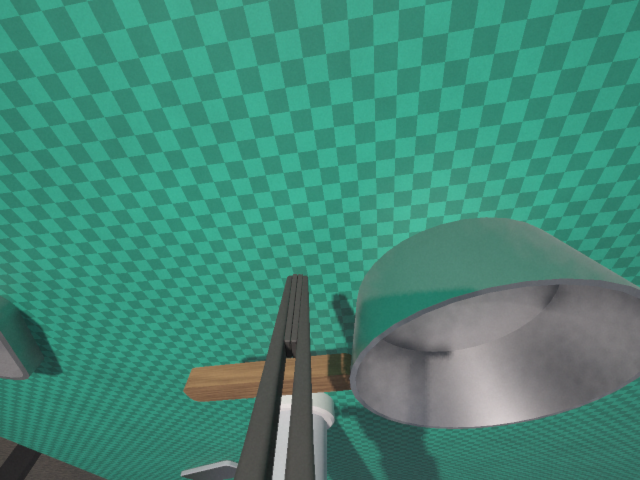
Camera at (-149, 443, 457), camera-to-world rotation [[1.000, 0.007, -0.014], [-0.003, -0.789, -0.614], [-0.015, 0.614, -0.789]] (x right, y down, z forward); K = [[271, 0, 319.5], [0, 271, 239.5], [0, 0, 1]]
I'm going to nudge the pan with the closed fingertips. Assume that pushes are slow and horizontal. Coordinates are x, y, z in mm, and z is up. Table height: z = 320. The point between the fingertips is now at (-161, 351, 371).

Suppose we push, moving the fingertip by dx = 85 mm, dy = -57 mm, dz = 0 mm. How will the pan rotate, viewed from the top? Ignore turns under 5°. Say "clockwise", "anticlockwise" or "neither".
neither

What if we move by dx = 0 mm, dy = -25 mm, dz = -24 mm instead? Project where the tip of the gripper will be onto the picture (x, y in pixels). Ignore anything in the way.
(303, 282)

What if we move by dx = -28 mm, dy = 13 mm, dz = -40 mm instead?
(252, 212)
